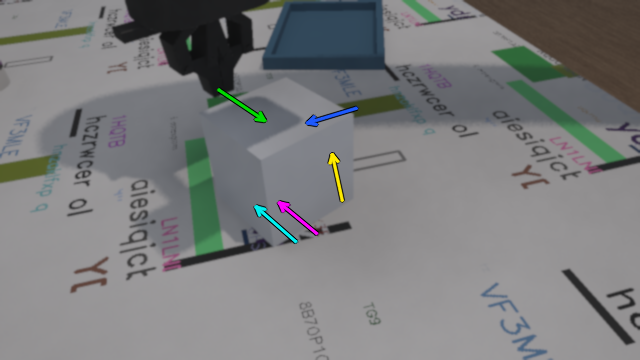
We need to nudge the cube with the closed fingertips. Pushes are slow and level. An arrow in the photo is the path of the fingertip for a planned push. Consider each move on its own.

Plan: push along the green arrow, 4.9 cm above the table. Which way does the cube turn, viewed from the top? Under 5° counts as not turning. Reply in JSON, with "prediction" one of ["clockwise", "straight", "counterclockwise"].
{"prediction": "straight"}

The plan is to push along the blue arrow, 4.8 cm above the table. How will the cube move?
It slides along with almost no turn.

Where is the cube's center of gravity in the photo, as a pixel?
(280, 158)
